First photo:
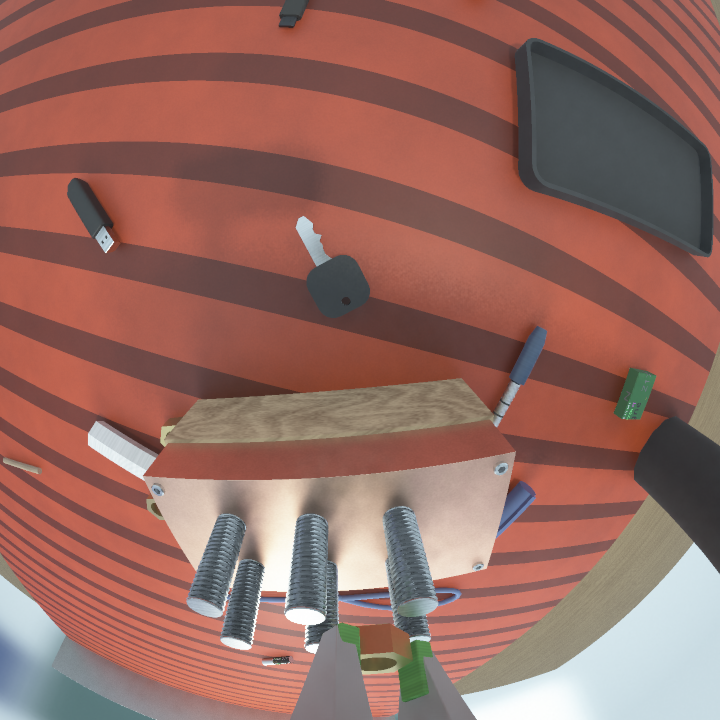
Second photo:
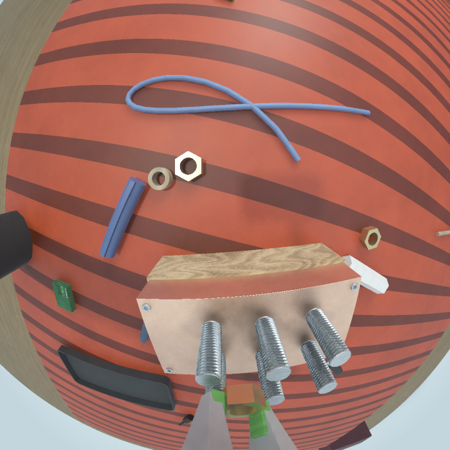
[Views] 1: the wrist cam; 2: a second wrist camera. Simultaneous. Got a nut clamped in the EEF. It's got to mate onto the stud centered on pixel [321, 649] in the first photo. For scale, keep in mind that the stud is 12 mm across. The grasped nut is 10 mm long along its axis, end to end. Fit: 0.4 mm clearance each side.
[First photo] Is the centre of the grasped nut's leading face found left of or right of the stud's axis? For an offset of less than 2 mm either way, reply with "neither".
Right

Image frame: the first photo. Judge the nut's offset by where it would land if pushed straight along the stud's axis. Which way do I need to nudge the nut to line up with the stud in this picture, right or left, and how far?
Left, 16.3 mm
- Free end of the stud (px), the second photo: [278, 374]

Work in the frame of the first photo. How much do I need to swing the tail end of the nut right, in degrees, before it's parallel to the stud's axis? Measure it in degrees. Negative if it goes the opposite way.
1.4
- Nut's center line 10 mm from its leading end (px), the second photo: [241, 410]
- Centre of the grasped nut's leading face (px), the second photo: [240, 393]
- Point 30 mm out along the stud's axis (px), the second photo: [293, 432]
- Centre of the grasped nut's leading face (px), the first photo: [372, 637]
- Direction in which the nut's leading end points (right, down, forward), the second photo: [-0.04, -0.25, 0.97]
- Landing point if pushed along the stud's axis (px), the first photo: [372, 635]
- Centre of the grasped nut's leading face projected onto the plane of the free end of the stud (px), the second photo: [239, 392]

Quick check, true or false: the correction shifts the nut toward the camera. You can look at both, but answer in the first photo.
False
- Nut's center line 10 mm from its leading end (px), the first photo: [374, 664]

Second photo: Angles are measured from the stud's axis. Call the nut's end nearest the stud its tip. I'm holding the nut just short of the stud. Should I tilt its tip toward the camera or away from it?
Away from the camera.

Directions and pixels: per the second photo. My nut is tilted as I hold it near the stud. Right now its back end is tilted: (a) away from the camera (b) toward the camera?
a
